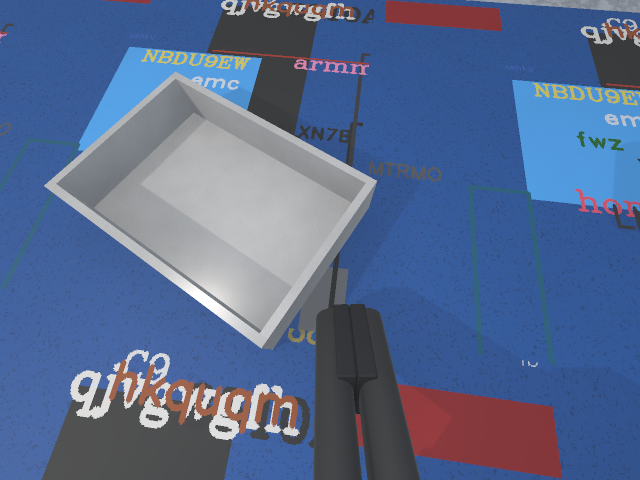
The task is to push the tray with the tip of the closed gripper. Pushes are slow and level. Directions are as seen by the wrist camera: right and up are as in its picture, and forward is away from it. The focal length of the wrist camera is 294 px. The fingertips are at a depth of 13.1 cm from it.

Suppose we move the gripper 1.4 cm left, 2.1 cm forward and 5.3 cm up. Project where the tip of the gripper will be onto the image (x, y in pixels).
(316, 207)

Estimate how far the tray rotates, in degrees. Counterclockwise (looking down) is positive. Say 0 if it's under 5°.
19

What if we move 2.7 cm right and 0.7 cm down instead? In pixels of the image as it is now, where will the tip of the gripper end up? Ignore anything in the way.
(407, 339)
